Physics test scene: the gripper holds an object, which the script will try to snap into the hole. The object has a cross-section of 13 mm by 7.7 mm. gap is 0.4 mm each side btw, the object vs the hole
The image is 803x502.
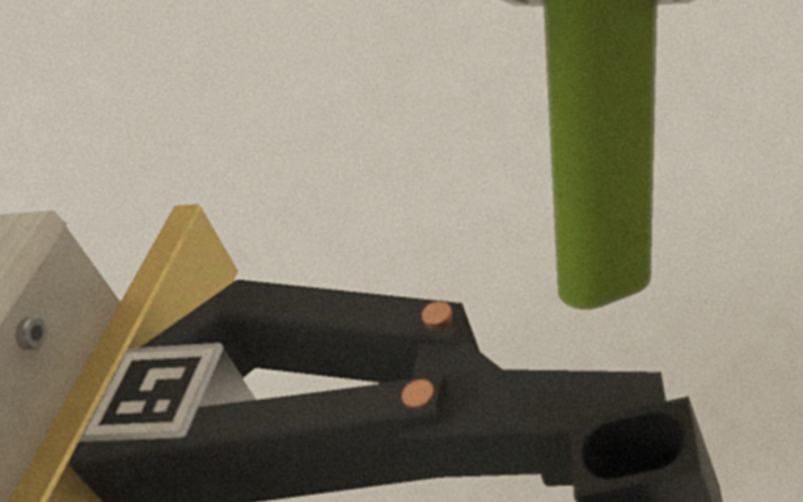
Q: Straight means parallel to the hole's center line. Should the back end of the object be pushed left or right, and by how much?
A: Left, 16°
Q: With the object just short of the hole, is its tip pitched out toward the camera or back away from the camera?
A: Out toward the camera
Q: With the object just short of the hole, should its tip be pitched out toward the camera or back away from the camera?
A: Back away from the camera
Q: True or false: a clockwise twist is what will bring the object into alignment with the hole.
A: True
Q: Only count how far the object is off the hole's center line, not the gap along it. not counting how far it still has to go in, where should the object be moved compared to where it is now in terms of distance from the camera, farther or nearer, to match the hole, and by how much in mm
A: nearer, 14.6 mm
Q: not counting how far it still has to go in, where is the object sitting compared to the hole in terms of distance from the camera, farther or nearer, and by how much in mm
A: farther, 14.6 mm
